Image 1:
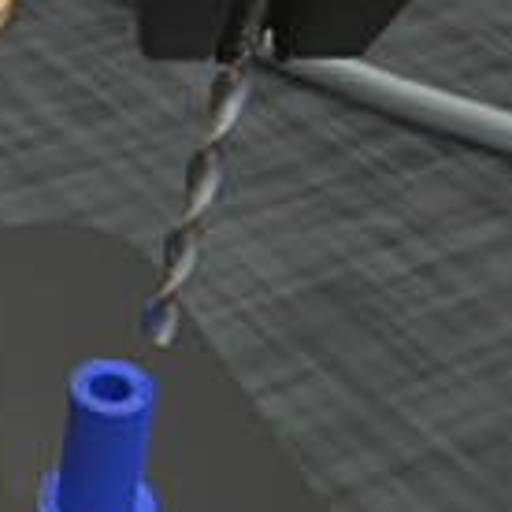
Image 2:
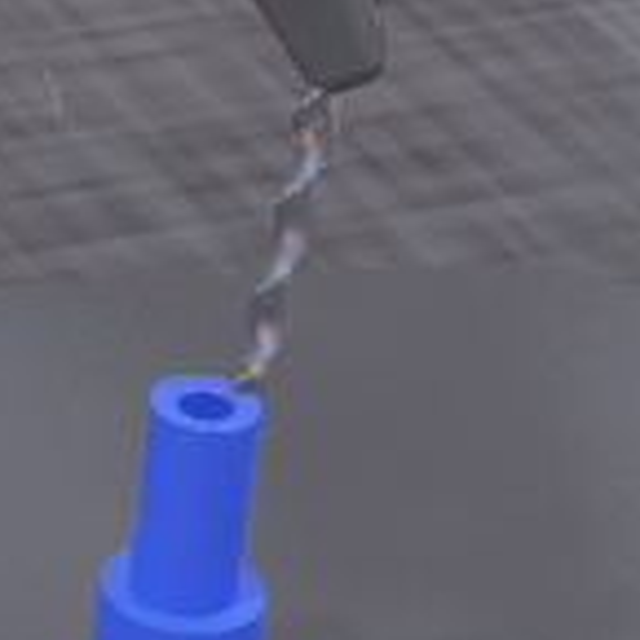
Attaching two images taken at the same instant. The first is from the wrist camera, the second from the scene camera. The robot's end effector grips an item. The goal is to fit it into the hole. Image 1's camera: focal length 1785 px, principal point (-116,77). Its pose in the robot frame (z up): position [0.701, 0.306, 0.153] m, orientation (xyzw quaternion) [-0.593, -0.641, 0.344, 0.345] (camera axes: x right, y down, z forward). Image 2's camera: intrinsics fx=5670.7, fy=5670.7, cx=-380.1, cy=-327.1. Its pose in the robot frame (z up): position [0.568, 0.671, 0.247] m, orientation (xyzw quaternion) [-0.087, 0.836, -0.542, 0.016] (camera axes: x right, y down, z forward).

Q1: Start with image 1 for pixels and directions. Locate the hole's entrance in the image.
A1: (110,386)
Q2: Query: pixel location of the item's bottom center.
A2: (154,335)
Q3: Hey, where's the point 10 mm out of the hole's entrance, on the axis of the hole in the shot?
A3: (121,304)
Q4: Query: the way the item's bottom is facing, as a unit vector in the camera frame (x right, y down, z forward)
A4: [-0.18, 0.88, 0.45]
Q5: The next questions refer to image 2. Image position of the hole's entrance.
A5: (206,403)
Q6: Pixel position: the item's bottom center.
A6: (250,386)
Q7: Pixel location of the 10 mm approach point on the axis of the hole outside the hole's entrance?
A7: (221,280)
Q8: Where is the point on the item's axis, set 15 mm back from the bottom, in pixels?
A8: (292,218)
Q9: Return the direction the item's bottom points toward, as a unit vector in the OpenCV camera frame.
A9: [-0.13, 0.83, 0.54]
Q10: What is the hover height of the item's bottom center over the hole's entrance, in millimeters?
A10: 4
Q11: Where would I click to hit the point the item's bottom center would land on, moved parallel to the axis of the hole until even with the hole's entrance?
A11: (243,437)
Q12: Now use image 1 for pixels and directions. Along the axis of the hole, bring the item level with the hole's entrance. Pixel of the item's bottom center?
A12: (149,369)
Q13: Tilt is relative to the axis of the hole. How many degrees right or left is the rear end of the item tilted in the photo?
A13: 7° right.
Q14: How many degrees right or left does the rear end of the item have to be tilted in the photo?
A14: 7° left.
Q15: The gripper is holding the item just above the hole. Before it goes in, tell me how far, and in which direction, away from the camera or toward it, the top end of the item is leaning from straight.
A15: 6 degrees, away from the camera
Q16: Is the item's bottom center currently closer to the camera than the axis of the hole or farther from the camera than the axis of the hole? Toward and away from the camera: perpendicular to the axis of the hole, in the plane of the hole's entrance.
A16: farther
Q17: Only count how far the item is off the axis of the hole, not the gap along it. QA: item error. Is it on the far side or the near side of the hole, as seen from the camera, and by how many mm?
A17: Far side, 3 mm
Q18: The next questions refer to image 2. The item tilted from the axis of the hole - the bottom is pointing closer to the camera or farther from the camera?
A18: farther
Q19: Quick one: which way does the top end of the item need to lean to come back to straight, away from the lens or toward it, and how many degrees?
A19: Away from the lens, 8°
